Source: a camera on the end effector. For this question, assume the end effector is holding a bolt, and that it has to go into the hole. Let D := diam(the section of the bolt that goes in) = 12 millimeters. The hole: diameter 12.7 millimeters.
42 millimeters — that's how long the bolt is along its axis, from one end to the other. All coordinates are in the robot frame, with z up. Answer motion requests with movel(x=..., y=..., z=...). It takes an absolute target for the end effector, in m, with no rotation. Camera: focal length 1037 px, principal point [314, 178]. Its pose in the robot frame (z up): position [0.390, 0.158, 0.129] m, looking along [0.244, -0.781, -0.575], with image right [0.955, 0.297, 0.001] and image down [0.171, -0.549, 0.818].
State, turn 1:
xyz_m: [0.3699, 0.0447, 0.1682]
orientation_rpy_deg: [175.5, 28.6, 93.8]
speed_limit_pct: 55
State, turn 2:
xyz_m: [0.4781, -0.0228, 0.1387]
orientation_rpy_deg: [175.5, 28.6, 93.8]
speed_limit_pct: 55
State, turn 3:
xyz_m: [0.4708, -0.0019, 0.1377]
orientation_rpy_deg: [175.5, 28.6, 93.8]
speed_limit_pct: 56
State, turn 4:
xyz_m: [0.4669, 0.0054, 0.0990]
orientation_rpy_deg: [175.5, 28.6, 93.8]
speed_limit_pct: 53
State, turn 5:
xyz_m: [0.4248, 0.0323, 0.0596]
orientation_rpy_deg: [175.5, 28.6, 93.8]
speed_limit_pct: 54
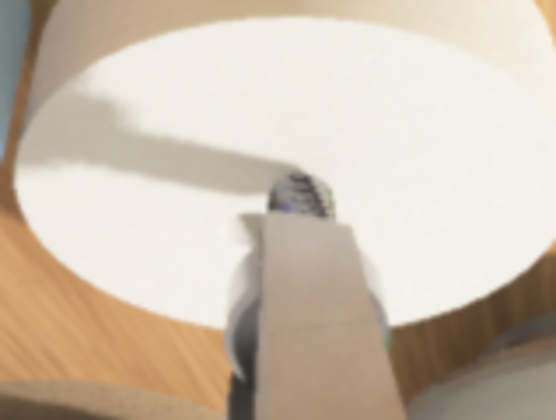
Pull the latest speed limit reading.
54%
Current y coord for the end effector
0.0323
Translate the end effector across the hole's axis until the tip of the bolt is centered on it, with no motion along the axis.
movel(x=0.4213, y=0.0141, z=0.0596)
